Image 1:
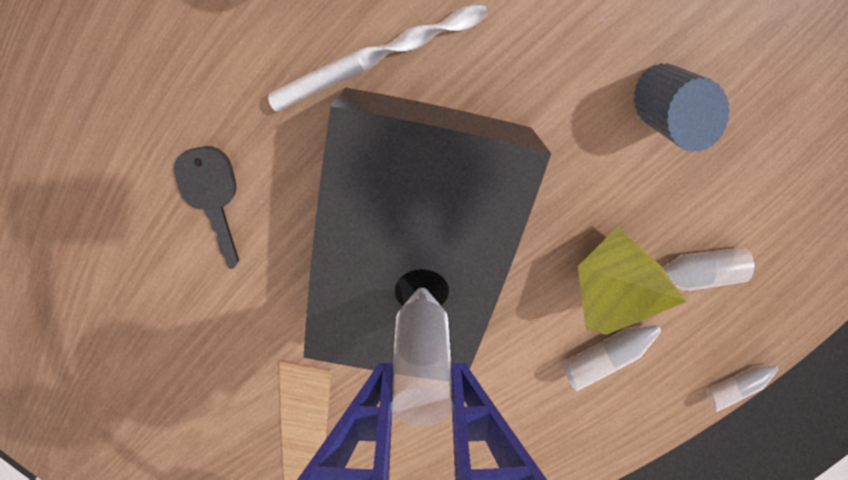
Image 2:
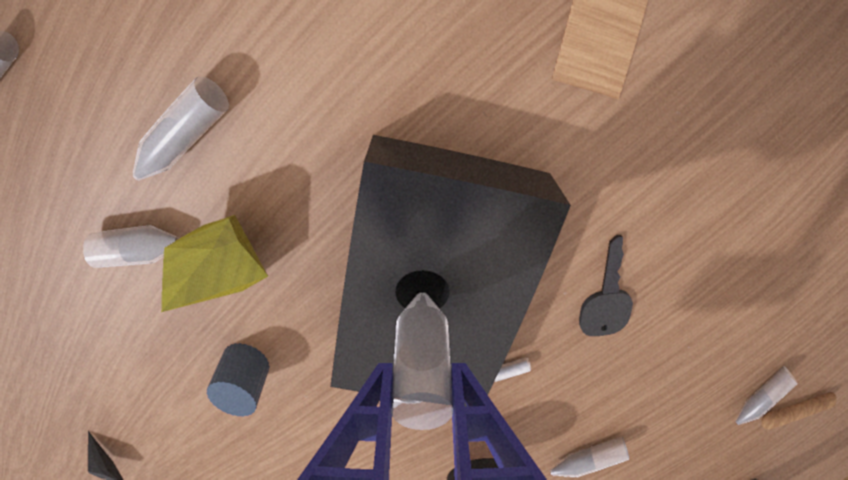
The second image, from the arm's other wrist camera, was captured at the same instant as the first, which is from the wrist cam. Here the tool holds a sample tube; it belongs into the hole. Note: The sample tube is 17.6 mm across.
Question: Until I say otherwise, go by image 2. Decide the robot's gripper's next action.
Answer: It's lined up and straight, so slide it straight in.
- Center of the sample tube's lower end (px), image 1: (421, 292)
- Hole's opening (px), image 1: (421, 291)
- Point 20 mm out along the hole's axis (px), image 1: (421, 326)
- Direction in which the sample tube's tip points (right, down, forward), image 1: [0.00, -0.50, 0.87]
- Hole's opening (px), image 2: (422, 292)
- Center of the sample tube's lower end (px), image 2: (422, 297)
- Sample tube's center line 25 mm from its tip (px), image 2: (422, 343)
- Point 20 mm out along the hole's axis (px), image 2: (422, 327)
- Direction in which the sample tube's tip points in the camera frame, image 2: [0.00, -0.50, 0.87]
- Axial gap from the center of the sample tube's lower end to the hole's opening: 1.8 mm
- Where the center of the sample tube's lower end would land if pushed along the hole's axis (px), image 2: (422, 294)
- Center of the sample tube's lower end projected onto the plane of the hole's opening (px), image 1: (421, 289)
